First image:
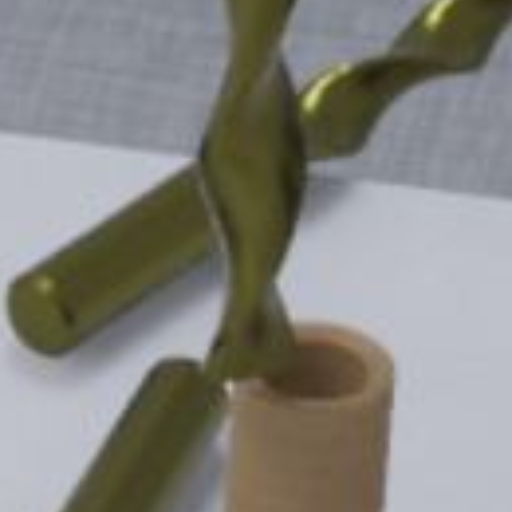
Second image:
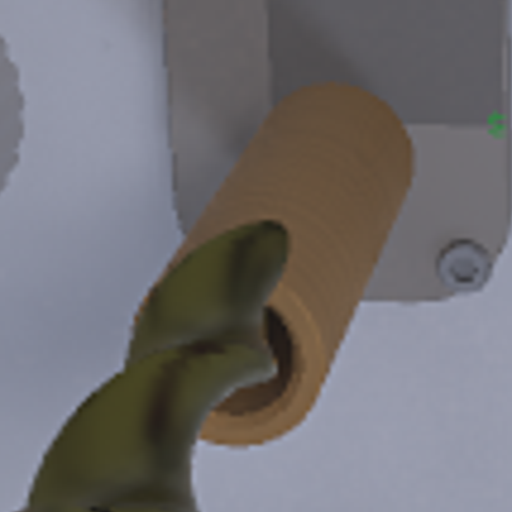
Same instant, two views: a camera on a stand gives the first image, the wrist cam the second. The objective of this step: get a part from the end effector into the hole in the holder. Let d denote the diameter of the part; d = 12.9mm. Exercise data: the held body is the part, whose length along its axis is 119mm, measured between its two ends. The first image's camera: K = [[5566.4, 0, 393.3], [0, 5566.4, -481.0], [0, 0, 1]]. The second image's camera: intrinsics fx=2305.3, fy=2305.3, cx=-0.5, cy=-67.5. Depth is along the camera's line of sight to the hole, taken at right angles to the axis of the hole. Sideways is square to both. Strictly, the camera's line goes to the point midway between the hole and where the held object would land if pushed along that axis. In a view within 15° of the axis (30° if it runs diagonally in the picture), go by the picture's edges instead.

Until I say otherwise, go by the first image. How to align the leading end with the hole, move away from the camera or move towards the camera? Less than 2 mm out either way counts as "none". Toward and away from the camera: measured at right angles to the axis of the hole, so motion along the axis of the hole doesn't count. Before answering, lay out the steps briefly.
The first image: leading end at (248, 364), hole at (314, 364)
The second image: leading end at (246, 276), hole at (225, 356)
Let g be the gap along the axis, d the offset away from the first image's camera, and s the offset to the right in the first image
s ≈ -7.8 mm
In the first image it looks -0.6 mm out along the axis: 0.83 g + 0.55 d = -0.6
In the second image it looks -1.9 mm across the axis (right is positive): 0.86 d - 0.51 s = -1.9
Solving: g = 3.8 mm, d = -6.8 mm
So: away
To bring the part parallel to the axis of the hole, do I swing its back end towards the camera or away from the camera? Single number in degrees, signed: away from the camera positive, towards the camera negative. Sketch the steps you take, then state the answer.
If it were straight, the part would be seen about 57° from end-on
It's seen about 55° from end-on
Its back end leans 57 - 55 = 2° towards the camera, so its leading end points away from the camera
So: 2
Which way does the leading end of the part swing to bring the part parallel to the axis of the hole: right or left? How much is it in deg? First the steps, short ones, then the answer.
Leading end at (248, 364)
30 mm back along its center line: (251, 147)
If it were straight, that would be at (263, 144)
The difference has a component of 11.3 px left
At about 8.71 px/mm, that's 11.3 / 8.71 = 1.3 mm
Its back end leans asin(1.3 / 30) = 2° that way, so its leading end points right
So: left, 2 degrees
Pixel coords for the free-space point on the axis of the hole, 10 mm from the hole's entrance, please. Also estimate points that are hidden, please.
(320, 292)
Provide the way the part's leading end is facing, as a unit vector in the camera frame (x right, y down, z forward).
[-0.02, 0.90, 0.44]
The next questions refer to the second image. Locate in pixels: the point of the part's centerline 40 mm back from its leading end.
(152, 441)
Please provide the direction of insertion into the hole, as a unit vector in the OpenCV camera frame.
[0.31, -0.22, 0.93]
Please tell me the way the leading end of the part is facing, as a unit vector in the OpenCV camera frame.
[0.28, -0.18, 0.94]
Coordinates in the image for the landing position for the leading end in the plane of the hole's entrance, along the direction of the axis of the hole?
(254, 261)
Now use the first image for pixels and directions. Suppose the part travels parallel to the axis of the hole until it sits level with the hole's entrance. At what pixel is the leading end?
(246, 392)
